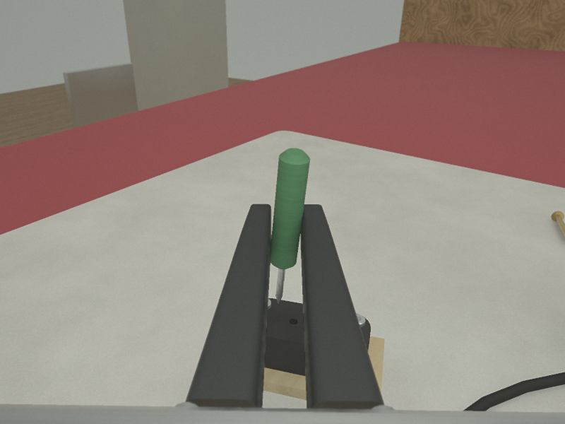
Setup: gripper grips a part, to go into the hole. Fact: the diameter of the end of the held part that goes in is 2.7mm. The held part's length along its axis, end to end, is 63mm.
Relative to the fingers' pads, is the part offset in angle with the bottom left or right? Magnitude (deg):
left, 4.9°
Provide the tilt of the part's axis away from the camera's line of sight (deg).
46.5°
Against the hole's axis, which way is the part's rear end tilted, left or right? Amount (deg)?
right, 4.0°
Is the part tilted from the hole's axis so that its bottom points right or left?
left
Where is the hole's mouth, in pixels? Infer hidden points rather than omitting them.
(293, 321)
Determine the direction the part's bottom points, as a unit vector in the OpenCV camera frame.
[-0.09, 0.84, 0.53]
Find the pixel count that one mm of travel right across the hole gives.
2.6
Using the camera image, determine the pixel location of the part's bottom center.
(278, 303)
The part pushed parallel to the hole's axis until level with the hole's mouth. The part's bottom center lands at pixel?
(277, 318)
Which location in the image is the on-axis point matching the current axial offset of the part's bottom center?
(294, 306)
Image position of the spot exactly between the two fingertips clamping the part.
(286, 223)
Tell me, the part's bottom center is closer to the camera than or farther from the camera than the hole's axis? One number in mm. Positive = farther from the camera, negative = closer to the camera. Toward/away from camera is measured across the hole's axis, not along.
1.7
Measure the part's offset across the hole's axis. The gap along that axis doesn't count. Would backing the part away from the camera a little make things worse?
Yes
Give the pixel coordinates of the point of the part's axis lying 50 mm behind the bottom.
(291, 189)
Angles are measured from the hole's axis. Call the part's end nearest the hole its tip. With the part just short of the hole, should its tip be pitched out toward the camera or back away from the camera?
Out toward the camera
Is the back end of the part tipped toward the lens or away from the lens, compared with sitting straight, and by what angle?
Toward the lens, 5.5°
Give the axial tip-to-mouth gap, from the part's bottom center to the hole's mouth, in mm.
7.1 mm
